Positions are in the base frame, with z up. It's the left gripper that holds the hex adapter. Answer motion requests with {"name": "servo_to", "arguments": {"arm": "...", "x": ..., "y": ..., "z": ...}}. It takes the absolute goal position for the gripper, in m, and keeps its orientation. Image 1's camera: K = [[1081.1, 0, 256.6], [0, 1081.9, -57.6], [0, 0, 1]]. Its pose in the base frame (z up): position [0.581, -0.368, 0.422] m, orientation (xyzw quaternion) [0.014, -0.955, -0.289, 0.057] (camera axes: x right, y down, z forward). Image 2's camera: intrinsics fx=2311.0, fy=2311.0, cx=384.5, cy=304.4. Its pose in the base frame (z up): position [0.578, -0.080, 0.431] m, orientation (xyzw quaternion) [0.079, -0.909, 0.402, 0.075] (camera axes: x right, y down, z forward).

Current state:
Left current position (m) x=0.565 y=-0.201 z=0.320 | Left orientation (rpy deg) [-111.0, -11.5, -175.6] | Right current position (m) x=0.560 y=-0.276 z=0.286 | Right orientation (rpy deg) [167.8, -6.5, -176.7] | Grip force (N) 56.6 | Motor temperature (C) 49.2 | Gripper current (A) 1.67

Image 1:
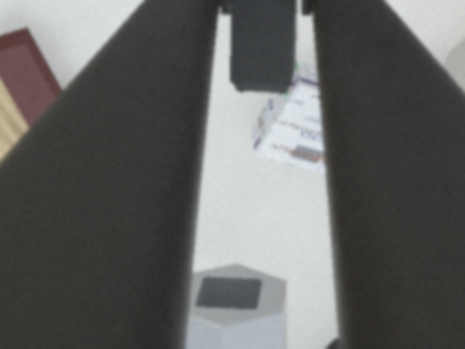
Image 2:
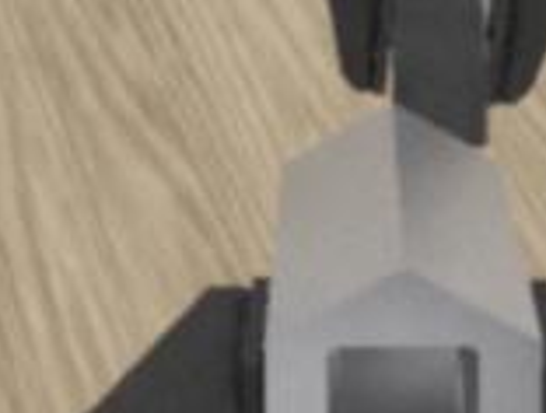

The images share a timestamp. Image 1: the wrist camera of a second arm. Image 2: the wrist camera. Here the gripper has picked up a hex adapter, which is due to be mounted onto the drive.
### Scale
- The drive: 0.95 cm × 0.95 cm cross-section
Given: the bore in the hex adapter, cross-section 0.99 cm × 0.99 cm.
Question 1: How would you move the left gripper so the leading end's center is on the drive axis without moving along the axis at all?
{"name": "servo_to", "arguments": {"arm": "left", "x": 0.560, "y": -0.201, "z": 0.320}}
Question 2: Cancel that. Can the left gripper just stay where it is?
{"name": "servo_to", "arguments": {"arm": "left", "x": 0.565, "y": -0.201, "z": 0.320}}
